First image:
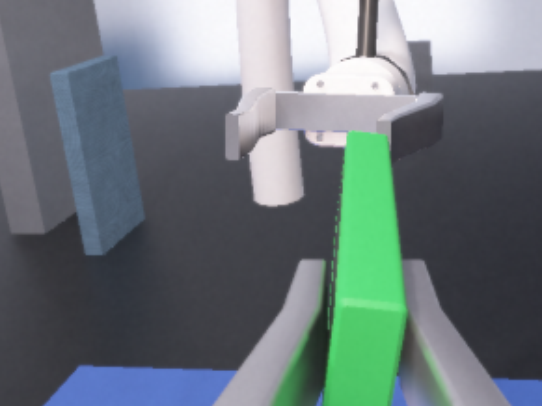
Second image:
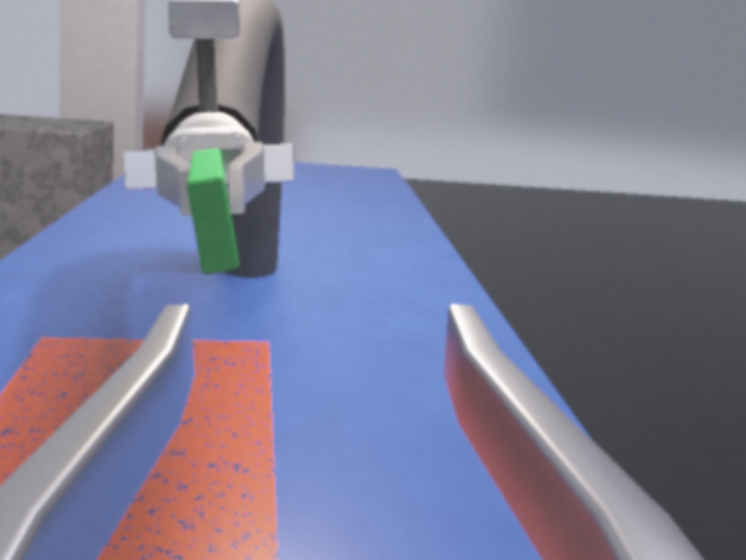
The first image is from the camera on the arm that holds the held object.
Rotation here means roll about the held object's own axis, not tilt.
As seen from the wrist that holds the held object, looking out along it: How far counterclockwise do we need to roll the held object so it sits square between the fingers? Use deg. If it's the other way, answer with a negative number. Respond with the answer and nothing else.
7
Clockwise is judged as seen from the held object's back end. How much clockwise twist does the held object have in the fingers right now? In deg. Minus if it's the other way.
7
